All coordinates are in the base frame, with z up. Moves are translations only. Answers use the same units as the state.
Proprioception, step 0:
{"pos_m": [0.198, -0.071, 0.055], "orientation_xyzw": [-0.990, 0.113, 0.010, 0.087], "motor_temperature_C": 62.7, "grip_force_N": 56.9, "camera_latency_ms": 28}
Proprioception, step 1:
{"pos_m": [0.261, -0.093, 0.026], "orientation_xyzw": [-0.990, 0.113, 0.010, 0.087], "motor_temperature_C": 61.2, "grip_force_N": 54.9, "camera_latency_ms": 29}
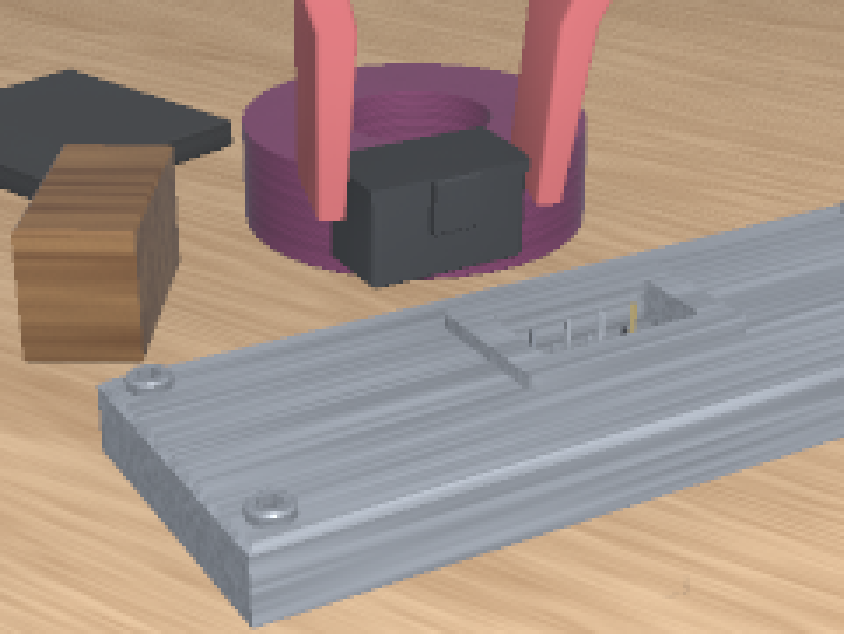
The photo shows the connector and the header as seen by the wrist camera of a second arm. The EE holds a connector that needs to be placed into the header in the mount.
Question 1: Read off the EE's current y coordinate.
-0.093

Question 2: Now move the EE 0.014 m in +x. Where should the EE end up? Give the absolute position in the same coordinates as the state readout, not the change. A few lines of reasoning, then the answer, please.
Now at [0.261, -0.093, 0.026]
Move by [0.014, 0.000, 0.000]
x: 0.261 + 0.014 = 0.275
y: -0.093 + 0.000 = -0.093
z: 0.026 + 0.000 = 0.026
=> [0.275, -0.093, 0.026]

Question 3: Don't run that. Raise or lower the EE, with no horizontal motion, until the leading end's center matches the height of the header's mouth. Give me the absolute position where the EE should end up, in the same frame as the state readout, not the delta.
[0.261, -0.093, 0.025]

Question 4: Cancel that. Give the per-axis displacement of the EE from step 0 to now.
[0.063, -0.022, -0.029]
